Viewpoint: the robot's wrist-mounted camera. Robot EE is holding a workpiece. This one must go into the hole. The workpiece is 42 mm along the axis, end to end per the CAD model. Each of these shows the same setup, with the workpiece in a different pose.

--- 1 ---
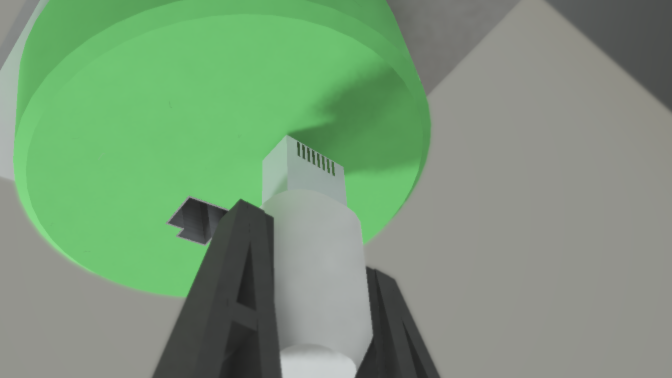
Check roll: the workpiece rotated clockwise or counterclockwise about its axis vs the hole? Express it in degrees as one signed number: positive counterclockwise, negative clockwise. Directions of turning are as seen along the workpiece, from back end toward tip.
-1.0
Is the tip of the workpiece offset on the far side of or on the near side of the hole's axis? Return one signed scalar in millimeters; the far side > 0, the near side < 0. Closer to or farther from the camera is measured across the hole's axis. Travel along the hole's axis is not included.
-11.0
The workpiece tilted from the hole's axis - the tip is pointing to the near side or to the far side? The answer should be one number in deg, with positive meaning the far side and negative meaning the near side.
6.2
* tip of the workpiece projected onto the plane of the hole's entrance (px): (301, 157)

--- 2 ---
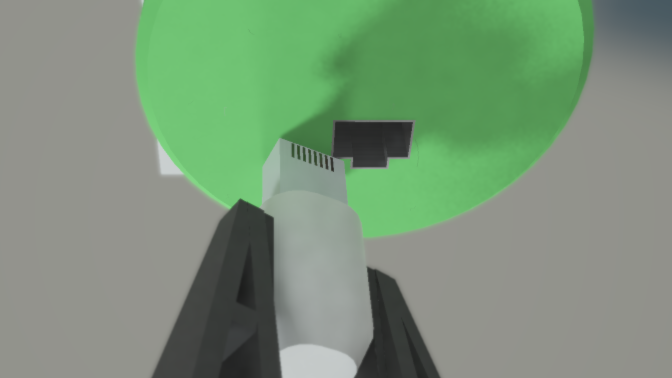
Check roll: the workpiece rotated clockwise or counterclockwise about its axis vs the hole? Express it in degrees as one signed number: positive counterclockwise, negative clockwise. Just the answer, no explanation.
-24.4
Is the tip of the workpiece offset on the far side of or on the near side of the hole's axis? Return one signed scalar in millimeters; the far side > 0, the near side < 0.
3.4
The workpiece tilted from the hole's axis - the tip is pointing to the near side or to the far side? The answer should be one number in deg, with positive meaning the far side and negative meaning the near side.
0.0
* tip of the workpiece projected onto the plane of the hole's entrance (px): (303, 162)

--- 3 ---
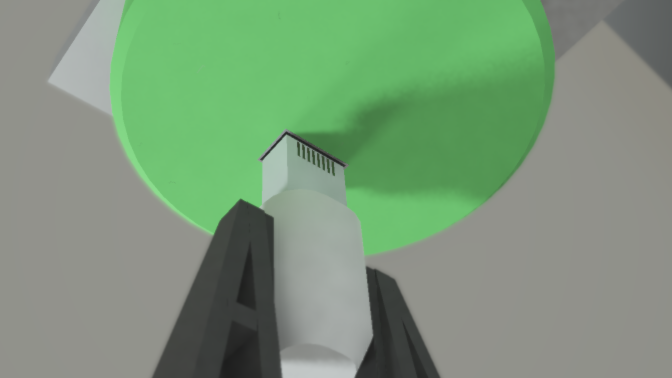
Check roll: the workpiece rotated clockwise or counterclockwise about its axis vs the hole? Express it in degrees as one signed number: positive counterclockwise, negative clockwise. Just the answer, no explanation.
0.0
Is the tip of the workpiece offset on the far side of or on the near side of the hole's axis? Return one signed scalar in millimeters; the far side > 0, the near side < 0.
0.0
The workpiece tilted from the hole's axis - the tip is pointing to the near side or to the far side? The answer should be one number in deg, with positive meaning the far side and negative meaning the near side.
0.0
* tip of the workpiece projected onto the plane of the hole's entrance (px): (303, 162)

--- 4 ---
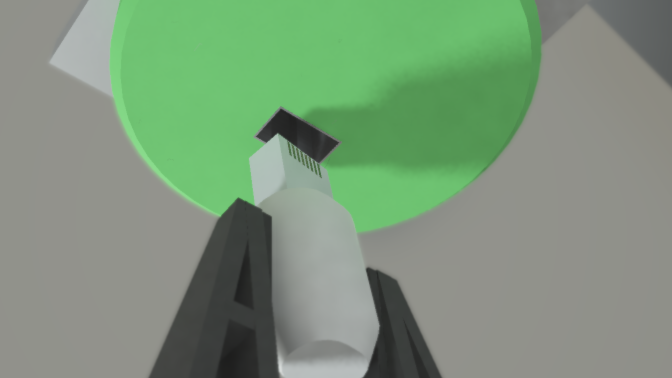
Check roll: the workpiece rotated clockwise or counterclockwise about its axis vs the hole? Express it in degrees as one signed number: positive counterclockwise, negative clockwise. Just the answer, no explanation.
-9.3
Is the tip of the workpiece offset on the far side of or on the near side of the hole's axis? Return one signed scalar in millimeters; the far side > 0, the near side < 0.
0.0
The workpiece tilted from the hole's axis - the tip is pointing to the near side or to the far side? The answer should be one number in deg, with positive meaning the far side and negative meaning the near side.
0.4
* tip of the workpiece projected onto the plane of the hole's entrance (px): (287, 140)

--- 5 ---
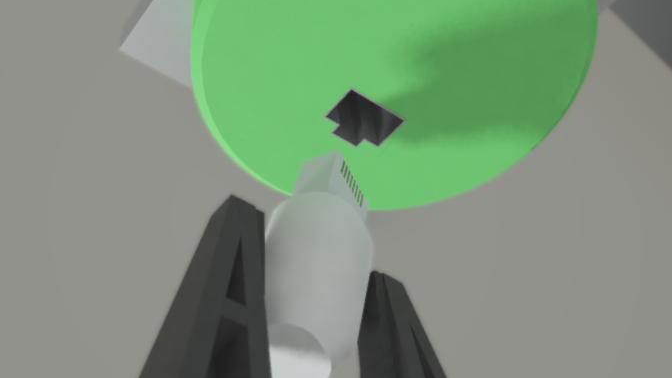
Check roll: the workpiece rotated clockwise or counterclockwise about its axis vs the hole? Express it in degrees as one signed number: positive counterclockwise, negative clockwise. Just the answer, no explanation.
-24.3
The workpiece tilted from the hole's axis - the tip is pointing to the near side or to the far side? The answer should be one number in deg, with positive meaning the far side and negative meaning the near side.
11.6
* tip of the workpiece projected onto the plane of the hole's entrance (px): (328, 124)

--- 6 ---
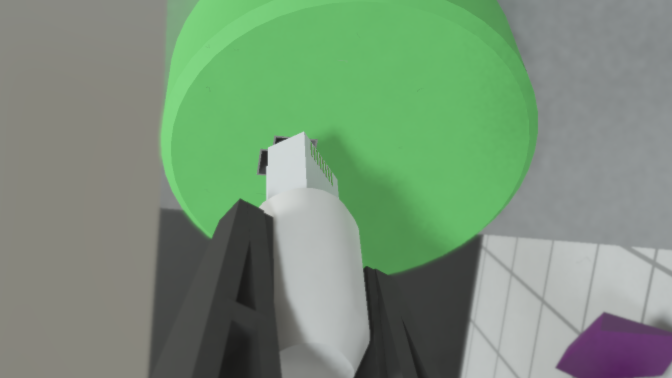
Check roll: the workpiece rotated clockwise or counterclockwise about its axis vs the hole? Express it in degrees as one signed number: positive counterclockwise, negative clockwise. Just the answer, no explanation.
36.4
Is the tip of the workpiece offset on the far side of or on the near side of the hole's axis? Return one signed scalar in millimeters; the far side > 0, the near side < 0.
-12.0
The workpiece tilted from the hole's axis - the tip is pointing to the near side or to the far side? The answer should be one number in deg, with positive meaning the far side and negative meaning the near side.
0.0
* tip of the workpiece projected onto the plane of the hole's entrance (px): (300, 112)

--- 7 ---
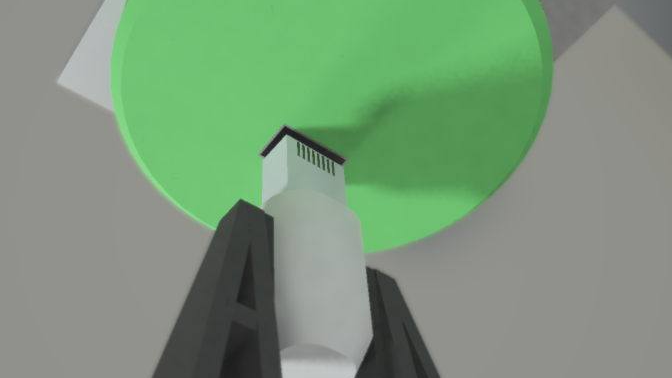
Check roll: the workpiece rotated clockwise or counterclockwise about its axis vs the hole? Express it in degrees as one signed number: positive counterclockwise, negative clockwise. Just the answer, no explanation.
-2.2
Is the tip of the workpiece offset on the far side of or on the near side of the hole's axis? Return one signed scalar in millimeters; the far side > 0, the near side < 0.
0.1
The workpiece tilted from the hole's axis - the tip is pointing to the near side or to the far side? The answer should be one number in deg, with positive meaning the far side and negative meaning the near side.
-1.2
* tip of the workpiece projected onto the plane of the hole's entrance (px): (303, 157)

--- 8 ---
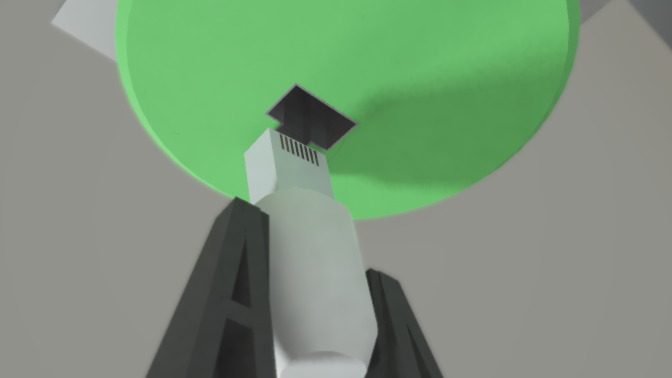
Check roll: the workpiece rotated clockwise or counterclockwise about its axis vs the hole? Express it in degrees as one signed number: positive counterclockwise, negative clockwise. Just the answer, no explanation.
0.6
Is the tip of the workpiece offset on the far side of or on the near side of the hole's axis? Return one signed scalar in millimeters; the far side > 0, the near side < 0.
5.8
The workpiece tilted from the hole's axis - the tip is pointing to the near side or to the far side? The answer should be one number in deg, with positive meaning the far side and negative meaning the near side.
-2.1
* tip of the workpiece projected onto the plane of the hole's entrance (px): (285, 145)
